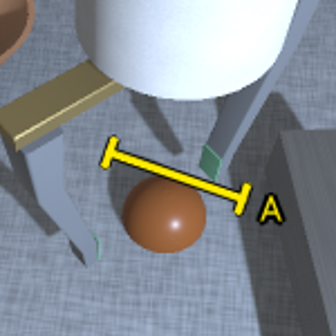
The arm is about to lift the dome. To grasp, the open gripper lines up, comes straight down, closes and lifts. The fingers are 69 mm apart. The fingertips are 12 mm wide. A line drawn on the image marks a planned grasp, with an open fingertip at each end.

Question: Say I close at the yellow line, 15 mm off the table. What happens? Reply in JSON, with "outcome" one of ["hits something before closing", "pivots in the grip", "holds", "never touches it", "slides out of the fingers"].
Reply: {"outcome": "slides out of the fingers"}
